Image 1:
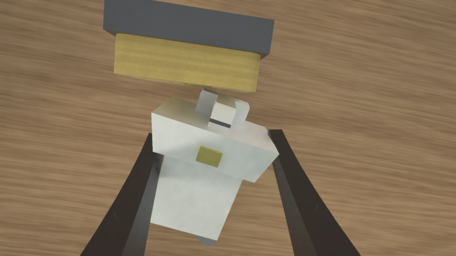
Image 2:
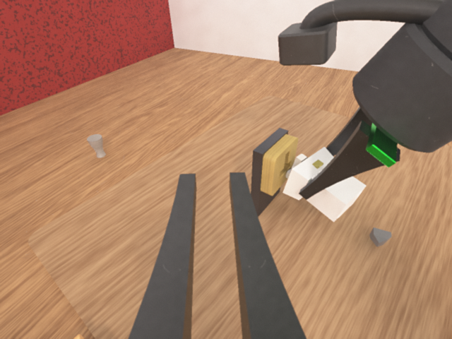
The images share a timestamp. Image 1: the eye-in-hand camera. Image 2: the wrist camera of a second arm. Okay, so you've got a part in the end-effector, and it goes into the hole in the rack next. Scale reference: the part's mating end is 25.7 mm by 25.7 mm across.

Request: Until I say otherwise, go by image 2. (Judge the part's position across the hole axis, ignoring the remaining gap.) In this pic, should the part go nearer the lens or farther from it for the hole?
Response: Nearer
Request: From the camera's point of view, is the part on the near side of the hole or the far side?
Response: The far side.
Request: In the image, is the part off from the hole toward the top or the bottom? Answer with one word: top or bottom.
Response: top
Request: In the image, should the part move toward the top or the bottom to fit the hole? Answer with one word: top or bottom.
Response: bottom
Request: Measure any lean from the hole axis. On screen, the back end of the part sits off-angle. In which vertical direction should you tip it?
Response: Up
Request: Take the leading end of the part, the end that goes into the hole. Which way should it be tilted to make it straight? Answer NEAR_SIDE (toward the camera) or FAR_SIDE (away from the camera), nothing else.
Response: NEAR_SIDE
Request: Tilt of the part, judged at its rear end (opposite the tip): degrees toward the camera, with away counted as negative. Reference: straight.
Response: 3°
